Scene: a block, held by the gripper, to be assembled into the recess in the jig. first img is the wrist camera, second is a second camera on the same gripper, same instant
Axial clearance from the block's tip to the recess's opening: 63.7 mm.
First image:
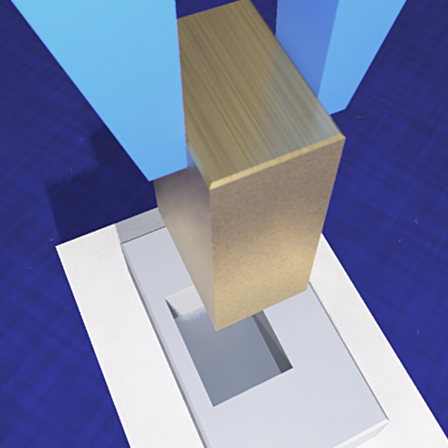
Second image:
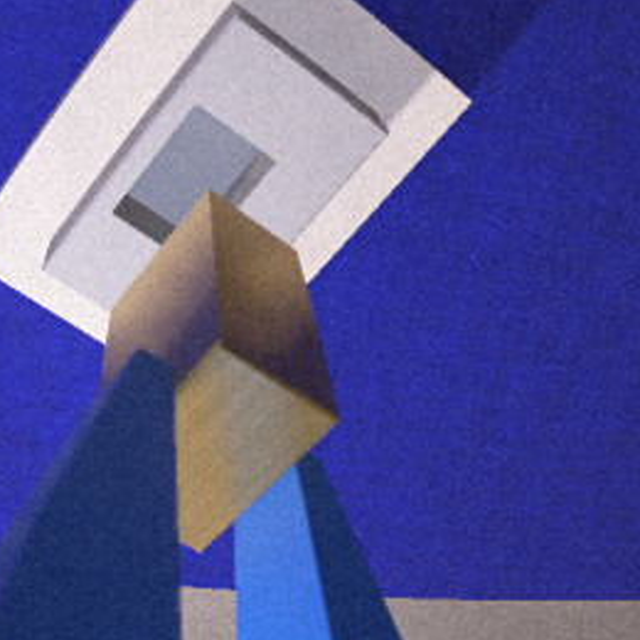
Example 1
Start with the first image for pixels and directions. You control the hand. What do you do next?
It's lined up and straight, so push it straight in.
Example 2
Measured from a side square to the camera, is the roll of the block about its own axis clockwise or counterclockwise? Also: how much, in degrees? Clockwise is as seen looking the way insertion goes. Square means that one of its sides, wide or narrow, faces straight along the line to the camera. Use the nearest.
counterclockwise, 25°
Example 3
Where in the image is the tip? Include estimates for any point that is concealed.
[230, 250]
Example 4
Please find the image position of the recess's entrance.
[227, 332]
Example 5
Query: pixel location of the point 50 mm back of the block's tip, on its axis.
[231, 147]
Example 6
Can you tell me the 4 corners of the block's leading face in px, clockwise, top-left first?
[162, 212], [241, 182], [302, 290], [217, 328]
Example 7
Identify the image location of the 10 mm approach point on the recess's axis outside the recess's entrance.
[227, 322]
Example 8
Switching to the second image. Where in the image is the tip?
[202, 279]
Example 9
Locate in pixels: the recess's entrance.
[193, 187]
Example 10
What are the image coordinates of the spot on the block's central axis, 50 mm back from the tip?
[207, 391]
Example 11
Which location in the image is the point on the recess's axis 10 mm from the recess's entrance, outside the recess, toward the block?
[193, 198]
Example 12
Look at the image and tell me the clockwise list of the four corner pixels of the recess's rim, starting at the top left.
[196, 103], [277, 161], [190, 265], [110, 213]
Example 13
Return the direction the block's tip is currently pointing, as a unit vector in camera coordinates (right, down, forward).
[0.01, -0.54, 0.84]
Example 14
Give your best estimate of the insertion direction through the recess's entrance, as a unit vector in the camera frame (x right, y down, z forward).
[0.01, -0.54, 0.84]
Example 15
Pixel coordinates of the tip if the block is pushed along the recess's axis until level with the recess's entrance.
[198, 188]
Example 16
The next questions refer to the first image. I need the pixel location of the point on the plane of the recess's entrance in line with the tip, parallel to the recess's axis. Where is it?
[230, 328]
